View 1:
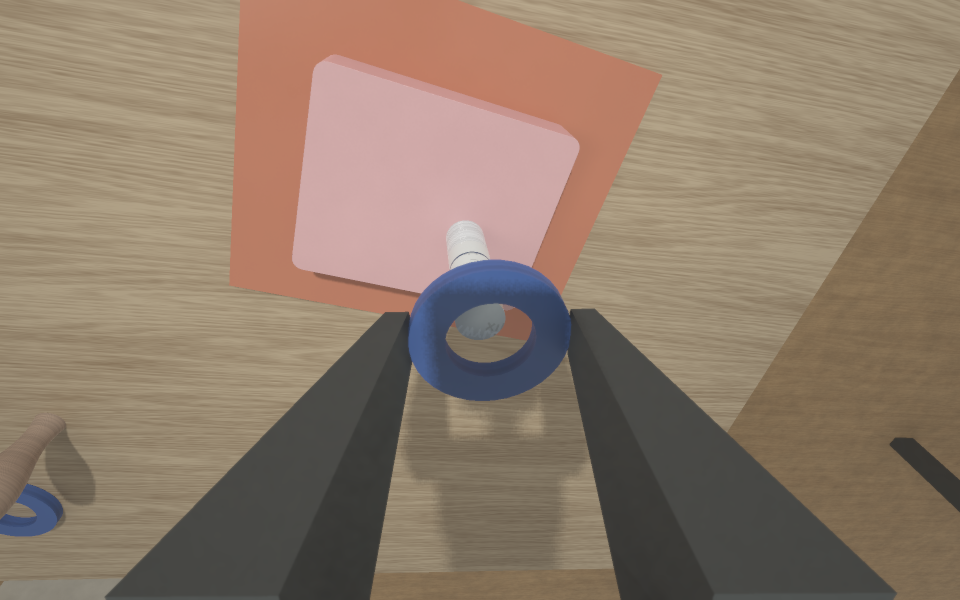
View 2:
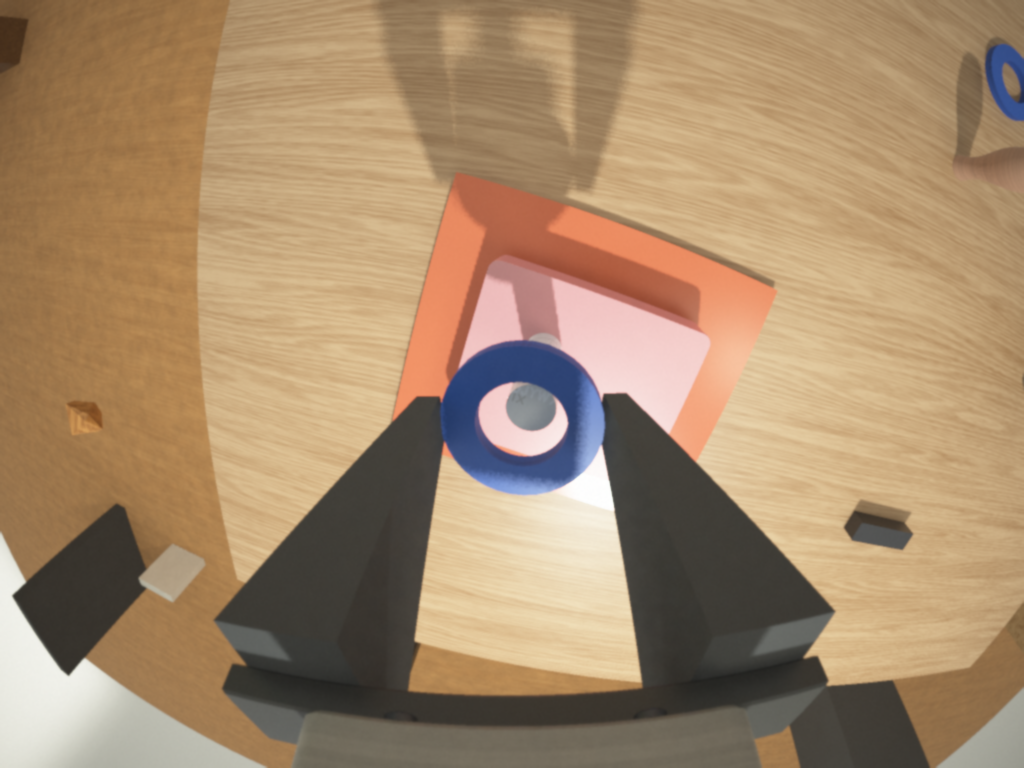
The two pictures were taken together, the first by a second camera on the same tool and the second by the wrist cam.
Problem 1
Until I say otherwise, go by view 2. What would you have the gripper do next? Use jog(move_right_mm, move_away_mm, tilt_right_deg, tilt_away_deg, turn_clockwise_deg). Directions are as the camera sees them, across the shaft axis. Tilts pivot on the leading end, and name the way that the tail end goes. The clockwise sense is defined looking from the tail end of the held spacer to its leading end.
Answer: jog(1.8, -0.8, 0, 0, 0)
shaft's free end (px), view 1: (480, 319)
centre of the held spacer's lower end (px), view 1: (488, 328)
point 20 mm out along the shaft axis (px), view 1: (488, 360)
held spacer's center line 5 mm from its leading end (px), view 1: (490, 338)
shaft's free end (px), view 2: (531, 408)
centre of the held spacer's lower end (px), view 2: (523, 416)
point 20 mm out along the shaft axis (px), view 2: (524, 438)
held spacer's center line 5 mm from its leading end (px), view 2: (521, 423)
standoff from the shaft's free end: 5.5 mm
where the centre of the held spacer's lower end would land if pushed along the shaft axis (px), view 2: (525, 409)
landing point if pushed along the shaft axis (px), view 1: (486, 318)
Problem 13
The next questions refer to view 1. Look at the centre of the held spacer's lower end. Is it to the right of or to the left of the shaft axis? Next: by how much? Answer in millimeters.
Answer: 1.9 mm right
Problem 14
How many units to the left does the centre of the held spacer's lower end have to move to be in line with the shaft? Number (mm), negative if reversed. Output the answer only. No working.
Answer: +1.9
